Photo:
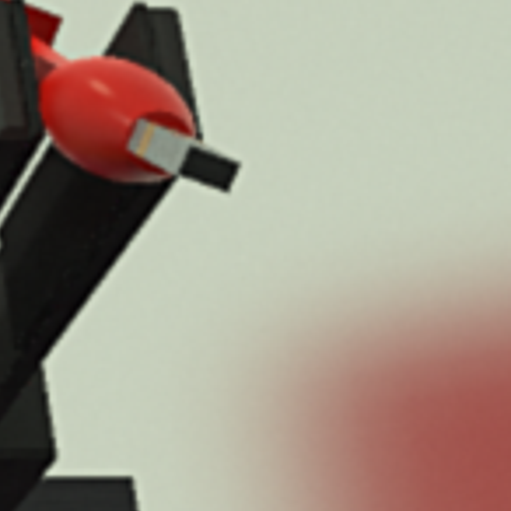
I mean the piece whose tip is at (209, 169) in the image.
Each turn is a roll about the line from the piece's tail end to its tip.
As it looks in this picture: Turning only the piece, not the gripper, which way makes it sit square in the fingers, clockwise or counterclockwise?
Counterclockwise
